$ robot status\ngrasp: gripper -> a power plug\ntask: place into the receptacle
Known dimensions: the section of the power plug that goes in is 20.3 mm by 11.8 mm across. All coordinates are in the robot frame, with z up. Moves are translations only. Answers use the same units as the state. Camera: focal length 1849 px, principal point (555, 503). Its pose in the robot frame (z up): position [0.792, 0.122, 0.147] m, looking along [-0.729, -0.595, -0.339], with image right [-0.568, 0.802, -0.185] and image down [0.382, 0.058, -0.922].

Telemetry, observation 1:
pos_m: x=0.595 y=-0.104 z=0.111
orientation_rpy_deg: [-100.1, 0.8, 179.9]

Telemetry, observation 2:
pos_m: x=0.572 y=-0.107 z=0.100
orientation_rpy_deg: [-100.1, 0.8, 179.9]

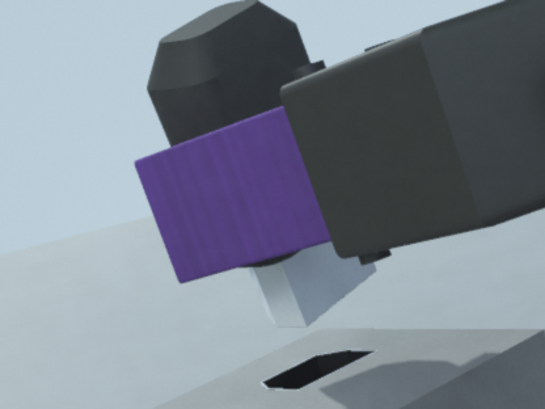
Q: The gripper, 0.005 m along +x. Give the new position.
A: x=0.577 y=-0.107 z=0.100

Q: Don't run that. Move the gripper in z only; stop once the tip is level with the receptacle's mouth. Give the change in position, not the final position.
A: x=0.000 y=0.000 z=-0.012

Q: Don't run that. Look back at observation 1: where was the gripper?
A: x=0.595 y=-0.104 z=0.111
